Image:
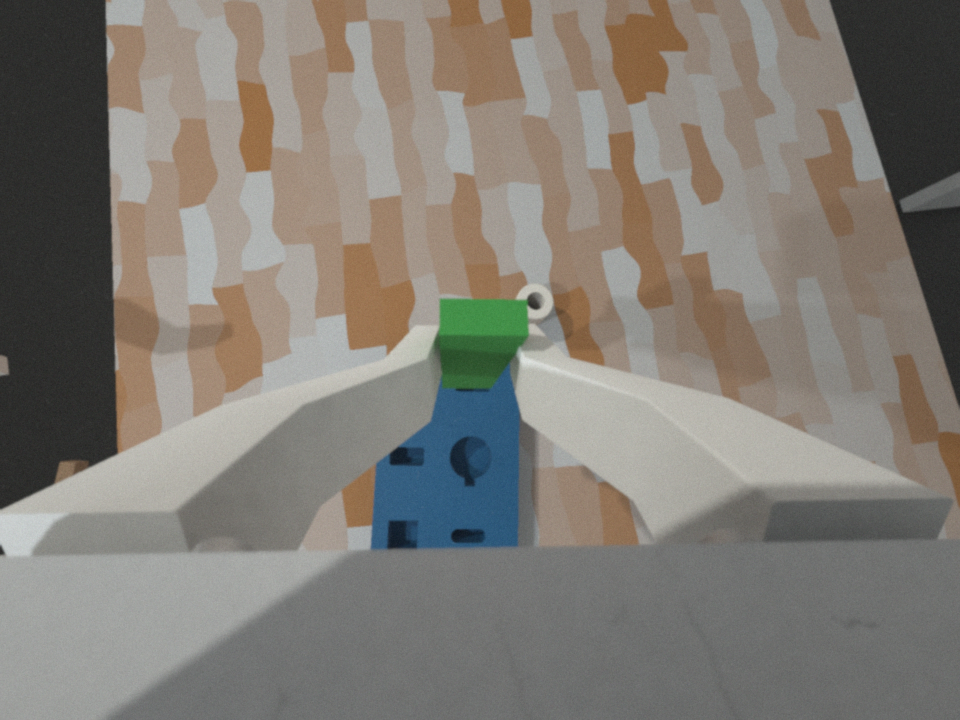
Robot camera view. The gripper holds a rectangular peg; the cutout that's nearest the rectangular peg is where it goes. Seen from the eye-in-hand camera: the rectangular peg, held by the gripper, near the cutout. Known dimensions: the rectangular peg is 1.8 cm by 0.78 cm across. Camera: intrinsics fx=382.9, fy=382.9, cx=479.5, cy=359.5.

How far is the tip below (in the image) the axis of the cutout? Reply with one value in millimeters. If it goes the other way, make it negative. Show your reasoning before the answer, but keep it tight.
Tip at [466, 378], cutout at [472, 383]
Gap along the axis ≈ 78.2 mm
Pushed straight in, it lands at [459, 391]
Its miss has a component of 8.3 px toward the bottom of the picture
Scale that way ≈ 1.75 px/mm
Offset = 8.3 / 1.75 = 4.7 mm
So: 4.7

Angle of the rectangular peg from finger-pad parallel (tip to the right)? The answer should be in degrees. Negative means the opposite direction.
-5

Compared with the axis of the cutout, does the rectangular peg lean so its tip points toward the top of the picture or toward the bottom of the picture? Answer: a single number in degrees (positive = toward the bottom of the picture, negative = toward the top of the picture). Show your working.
Tip at [466, 378]
50 mm back along its center line: [477, 339]
If it were straight, that would be at [477, 357]
The difference has a component of 17.9 px toward the top of the picture
At about 4.08 px/mm, that's 17.9 / 4.08 = 4.4 mm
Its top leans asin(4.4 / 50) = 5° that way, so its tip points toward the bottom of the picture
So: 5
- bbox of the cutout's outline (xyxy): [455, 374, 489, 392]
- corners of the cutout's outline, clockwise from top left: [456, 374], [489, 376], [489, 392], [455, 391]
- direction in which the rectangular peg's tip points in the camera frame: [-0.09, 0.23, 0.97]
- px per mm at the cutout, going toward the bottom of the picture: 1.7
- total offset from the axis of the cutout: 8.9 mm
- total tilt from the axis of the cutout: 5 degrees
